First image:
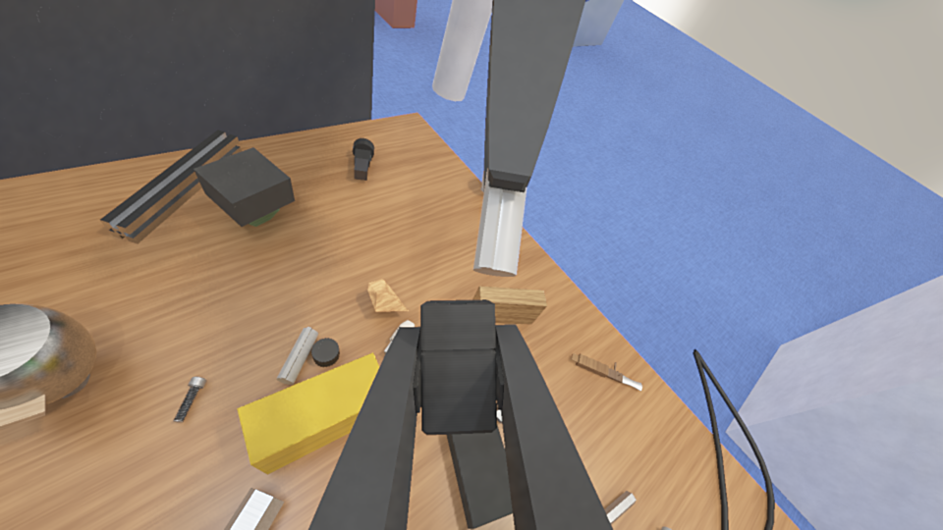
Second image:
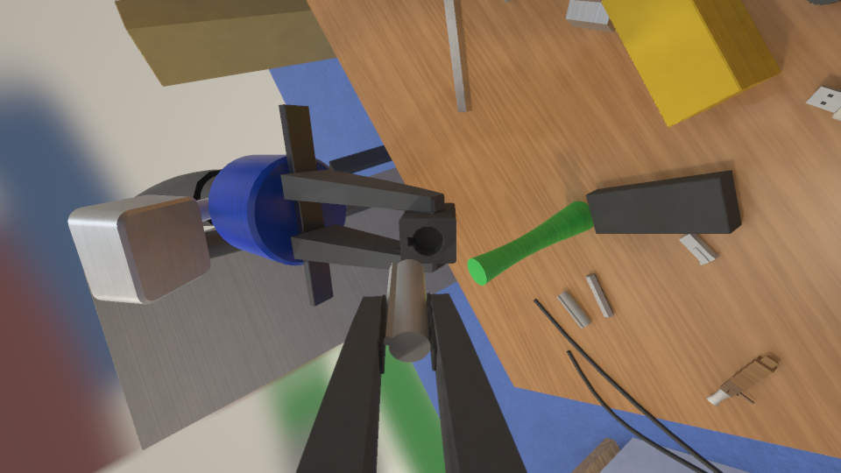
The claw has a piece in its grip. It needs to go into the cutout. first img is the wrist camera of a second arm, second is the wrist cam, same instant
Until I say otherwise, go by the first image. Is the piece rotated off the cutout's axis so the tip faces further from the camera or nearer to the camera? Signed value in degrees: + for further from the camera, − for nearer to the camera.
-7
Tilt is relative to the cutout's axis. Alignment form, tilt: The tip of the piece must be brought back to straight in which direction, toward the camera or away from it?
The tip must be brought back 7° away from the camera.
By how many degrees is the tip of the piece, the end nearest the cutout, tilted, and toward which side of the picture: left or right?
9° to the left
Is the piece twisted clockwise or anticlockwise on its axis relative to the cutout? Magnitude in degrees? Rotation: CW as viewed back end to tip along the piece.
26 degrees clockwise
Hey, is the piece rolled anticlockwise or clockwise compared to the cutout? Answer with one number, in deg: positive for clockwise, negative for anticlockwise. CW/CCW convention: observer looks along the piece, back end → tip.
26
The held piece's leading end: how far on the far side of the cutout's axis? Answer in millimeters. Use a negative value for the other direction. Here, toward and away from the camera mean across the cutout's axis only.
-7
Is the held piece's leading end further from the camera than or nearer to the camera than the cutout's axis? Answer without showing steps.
Nearer
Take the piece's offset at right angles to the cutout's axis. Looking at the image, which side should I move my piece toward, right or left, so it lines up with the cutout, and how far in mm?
Left, 11 mm
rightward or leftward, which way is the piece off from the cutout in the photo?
rightward
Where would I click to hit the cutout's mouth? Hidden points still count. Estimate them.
(457, 302)
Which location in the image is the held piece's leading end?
(494, 272)
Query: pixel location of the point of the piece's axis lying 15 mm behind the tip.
(501, 222)
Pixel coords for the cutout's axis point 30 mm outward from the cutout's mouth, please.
(456, 203)
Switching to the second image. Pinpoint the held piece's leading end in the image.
(409, 272)
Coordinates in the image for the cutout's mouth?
(427, 241)
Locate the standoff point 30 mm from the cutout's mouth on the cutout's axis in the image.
(422, 268)
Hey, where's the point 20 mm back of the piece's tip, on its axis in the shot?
(409, 302)
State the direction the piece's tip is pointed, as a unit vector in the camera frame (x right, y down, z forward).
[-0.05, -0.44, 0.90]
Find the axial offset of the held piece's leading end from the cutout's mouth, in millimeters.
9
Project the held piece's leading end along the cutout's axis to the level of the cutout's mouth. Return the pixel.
(411, 264)
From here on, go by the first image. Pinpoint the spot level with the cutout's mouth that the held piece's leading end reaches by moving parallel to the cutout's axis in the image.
(495, 303)
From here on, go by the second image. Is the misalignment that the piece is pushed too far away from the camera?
Yes
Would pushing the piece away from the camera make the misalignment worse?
Yes
